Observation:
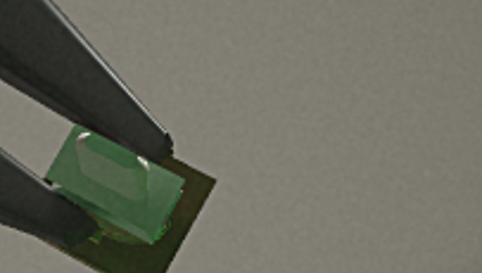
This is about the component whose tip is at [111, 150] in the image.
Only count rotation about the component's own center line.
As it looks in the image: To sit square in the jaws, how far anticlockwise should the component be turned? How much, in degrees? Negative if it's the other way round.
-14
